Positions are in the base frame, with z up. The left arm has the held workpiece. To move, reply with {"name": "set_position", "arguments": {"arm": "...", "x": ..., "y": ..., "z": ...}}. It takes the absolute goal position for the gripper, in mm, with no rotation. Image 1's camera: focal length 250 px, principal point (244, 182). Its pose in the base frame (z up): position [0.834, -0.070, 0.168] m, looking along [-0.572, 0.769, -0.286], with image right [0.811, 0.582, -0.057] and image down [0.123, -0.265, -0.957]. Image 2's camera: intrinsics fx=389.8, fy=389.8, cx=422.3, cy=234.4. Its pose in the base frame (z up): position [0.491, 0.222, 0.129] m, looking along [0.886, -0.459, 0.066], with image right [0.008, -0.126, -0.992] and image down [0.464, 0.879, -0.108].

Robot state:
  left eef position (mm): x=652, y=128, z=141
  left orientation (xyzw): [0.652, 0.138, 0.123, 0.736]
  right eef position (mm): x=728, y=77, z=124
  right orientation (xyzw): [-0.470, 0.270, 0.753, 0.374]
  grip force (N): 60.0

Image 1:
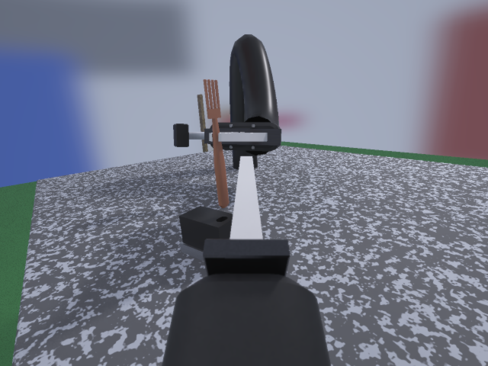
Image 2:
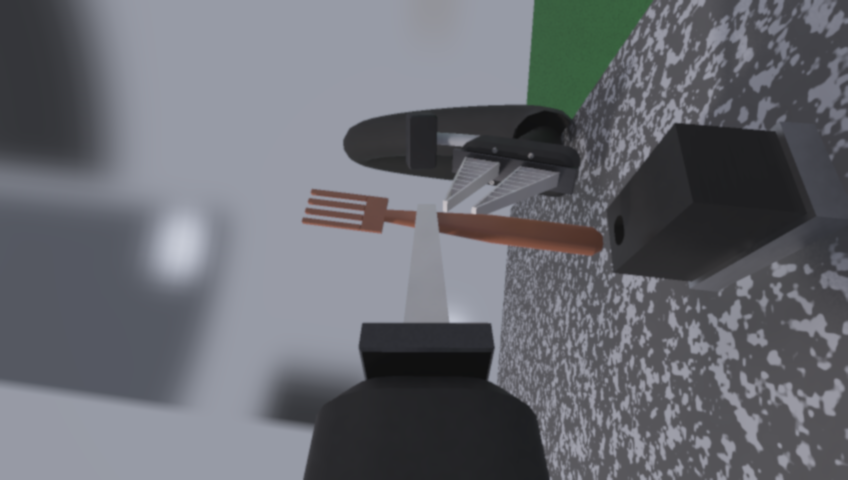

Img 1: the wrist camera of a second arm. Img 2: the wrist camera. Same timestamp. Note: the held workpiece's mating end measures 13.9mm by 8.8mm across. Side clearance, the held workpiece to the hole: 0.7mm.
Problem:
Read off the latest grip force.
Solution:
60.0 N
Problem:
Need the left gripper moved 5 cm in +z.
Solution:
{"name": "set_position", "arguments": {"arm": "left", "x": 652, "y": 128, "z": 191}}
